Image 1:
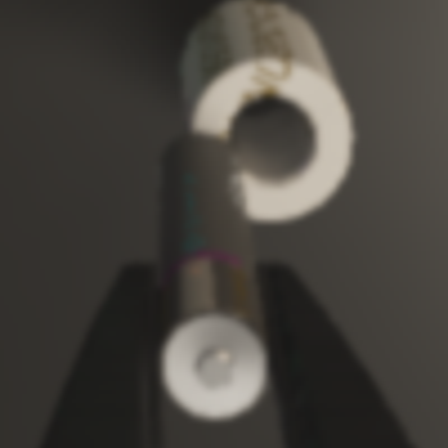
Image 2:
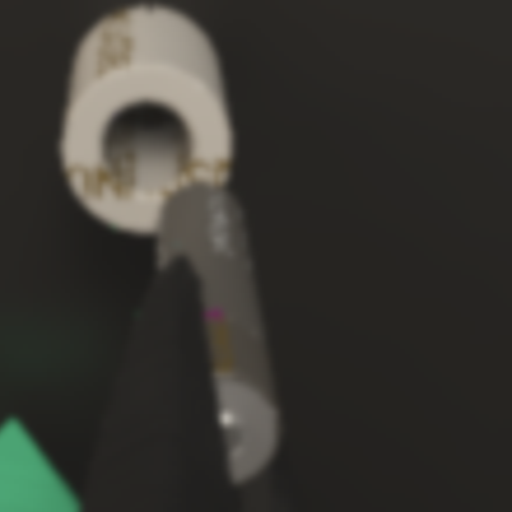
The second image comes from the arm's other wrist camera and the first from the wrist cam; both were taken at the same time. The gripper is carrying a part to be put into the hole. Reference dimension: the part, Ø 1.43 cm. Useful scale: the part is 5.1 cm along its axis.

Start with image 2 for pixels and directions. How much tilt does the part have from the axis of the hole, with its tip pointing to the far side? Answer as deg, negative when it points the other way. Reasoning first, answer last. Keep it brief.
Tip at (199, 223)
30 mm back along its center line: (212, 333)
If it were straight, that would be at (210, 329)
The difference has a component of 3.6 px to the far side
At about 7.11 px/mm, that's 3.6 / 7.11 = 0.5 mm
Its rear end leans asin(0.5 / 30) = 1° that way, so its tip points to the near side
=> -1
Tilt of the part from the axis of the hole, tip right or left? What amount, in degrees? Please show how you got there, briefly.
Tip at (199, 223)
30 mm back along its center line: (212, 333)
If it were straight, that would be at (210, 329)
The difference has a component of 1.6 px right
At about 7.11 px/mm, that's 1.6 / 7.11 = 0.2 mm
Its rear end leans asin(0.2 / 30) = 0° that way
=> 0°
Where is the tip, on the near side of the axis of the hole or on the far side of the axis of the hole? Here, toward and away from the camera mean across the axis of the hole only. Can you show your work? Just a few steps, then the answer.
Image 2: tip at (199, 223), hole at (147, 149)
Image 1: tip at (199, 171), hole at (270, 140)
Let g be the gap along the axis, d the offset away from image 2's camera, and s the offset to the right in image 2
s ≈ 8.0 mm
In image 2 it looks 11.3 mm out along the axis: 0.4 g + 0.91 d - 0.04 s = 11.3
In image 1 it looks 2.0 mm out along the axis: 0.44 g - 0.57 d + 0.69 s = 2.0
Solving: g = 5.4 mm, d = 10.4 mm
=> Far side
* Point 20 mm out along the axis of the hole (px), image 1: (285, 199)
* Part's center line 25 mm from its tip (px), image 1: (206, 254)
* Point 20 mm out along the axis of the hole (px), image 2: (148, 206)
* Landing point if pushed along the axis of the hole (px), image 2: (198, 207)
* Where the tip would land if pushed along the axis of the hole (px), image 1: (198, 155)
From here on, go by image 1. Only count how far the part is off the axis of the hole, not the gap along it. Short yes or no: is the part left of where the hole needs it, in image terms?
Yes
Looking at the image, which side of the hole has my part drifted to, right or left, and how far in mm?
Left, 13.1 mm
